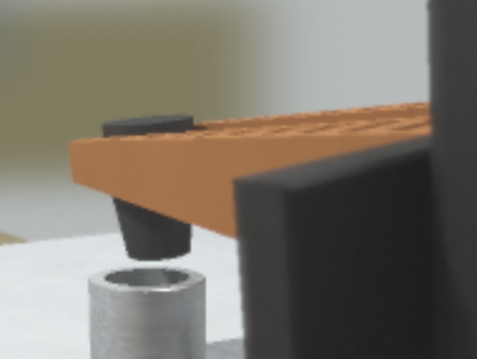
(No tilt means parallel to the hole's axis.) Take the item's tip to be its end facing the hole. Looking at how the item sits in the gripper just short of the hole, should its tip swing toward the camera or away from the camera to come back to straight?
Its tip should swing 3° toward the camera.
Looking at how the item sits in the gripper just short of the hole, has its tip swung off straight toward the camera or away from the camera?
Its tip has swung 3° away from the camera.
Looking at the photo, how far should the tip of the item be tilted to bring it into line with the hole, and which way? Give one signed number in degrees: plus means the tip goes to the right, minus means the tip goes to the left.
-4°
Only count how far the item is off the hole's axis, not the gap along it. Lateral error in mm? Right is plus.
3 mm
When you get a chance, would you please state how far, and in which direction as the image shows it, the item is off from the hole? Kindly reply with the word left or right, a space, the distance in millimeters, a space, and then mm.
right 3 mm
